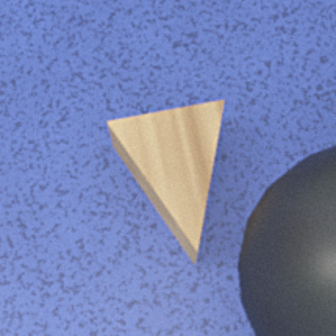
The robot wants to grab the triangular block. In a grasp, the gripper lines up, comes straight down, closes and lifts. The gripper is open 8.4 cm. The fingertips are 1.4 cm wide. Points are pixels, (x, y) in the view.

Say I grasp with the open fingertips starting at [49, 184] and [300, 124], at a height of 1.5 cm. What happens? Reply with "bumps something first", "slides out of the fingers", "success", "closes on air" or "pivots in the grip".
success
